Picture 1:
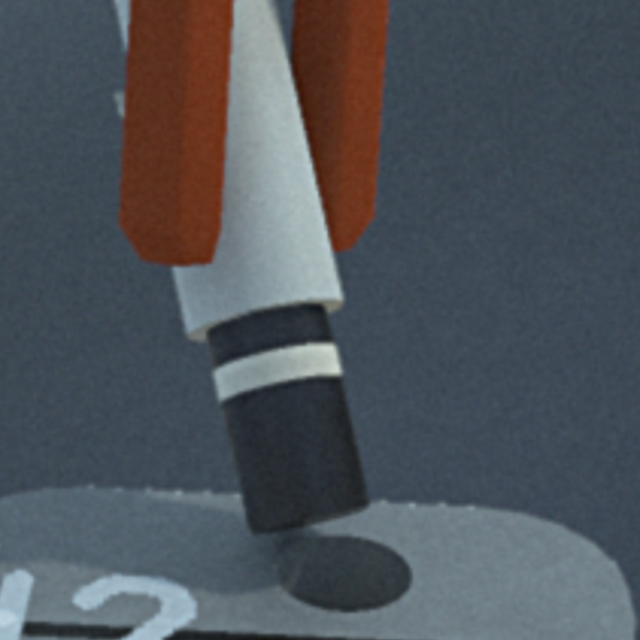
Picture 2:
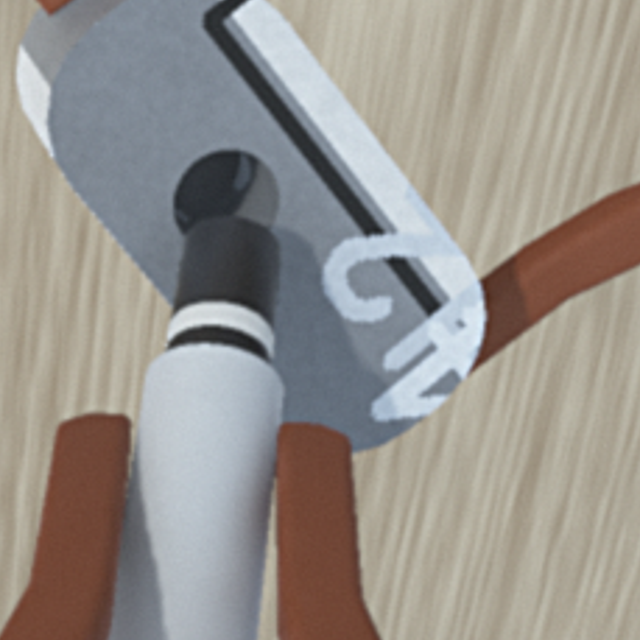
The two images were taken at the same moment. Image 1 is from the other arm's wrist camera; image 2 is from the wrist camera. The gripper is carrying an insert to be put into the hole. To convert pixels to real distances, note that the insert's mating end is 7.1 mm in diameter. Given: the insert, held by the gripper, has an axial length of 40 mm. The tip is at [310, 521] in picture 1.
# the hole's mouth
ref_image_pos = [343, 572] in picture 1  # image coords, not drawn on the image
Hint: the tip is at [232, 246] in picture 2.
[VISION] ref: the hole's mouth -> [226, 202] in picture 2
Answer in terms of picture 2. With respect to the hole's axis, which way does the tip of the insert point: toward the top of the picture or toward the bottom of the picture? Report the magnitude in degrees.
33.7° up
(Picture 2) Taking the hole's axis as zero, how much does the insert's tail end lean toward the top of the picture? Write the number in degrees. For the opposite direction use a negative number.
-33.7
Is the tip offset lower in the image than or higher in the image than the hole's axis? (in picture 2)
Lower
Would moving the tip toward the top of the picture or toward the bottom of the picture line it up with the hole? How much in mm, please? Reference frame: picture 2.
2.6 mm up
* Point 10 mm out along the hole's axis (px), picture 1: [354, 418]
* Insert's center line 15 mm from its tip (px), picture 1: [254, 267]
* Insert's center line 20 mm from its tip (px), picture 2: [200, 491]
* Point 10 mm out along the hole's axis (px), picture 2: [261, 242]
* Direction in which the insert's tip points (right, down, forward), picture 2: [0.10, -0.73, 0.68]
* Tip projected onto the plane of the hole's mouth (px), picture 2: [225, 237]
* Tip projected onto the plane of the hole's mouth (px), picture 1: [308, 554]
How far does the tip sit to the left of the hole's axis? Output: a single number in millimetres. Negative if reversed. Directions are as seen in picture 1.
2.1
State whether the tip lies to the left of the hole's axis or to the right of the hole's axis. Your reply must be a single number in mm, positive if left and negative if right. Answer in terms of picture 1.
2.1
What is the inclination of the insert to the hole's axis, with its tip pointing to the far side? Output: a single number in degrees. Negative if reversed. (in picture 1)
-35.9
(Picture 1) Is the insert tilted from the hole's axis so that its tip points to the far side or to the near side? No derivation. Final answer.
Near side
